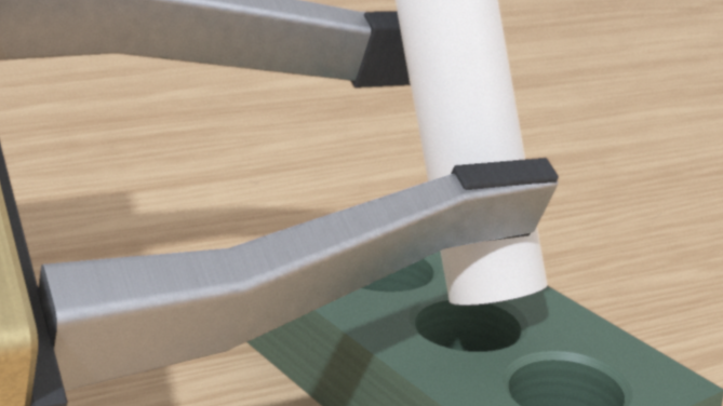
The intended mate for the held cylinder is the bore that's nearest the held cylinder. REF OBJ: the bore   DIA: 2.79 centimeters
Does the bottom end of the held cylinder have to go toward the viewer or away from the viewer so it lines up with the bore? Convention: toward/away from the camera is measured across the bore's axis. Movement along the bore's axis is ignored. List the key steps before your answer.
Bottom at (498, 292), bore at (468, 320)
Gap along the axis ≈ 13.0 mm
Pushed straight in, it lands at (493, 337)
Its miss has a component of 14.1 px toward the viewer
Scale that way ≈ 1.97 px/mm
Offset = 14.1 / 1.97 = 7.2 mm
So: Away

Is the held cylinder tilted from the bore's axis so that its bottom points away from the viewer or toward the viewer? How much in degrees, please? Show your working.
If it were straight, the held cylinder would be seen about 62° from end-on
It's seen about 80° from end-on
Its top leans 80 - 62 = 18° away from the viewer, so its bottom points toward the viewer
So: Toward, 18°

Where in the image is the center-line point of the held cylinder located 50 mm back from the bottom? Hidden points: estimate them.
(463, 95)

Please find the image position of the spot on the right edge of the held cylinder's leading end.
(547, 284)

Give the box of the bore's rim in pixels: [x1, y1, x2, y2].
[415, 294, 521, 348]

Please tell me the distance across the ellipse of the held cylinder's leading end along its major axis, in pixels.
99 px

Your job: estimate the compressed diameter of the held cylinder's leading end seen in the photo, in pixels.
17 px

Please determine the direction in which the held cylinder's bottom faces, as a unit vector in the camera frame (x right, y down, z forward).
[0.18, 0.98, 0.06]

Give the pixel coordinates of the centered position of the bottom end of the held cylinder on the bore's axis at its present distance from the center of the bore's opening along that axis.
(472, 276)

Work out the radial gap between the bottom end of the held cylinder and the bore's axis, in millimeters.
9.8 mm
